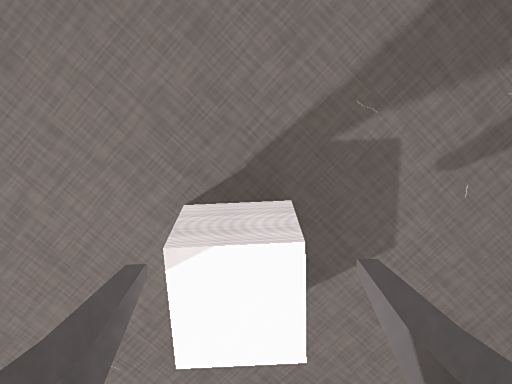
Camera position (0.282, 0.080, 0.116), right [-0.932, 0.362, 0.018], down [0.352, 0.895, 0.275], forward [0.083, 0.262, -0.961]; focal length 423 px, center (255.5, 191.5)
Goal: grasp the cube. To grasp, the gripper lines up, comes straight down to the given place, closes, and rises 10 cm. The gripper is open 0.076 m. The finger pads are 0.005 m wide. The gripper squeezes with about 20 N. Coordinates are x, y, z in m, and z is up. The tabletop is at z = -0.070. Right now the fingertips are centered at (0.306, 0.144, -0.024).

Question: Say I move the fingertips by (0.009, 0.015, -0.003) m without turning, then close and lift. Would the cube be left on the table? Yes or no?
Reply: No

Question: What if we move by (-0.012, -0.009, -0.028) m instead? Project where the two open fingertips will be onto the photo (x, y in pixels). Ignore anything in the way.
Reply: (179, 212) and (360, 208)

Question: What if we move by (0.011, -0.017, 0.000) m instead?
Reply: (98, 238) and (313, 233)

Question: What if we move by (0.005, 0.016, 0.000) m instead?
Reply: (153, 309) and (356, 304)

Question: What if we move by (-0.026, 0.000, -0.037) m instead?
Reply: (220, 211) and (391, 207)
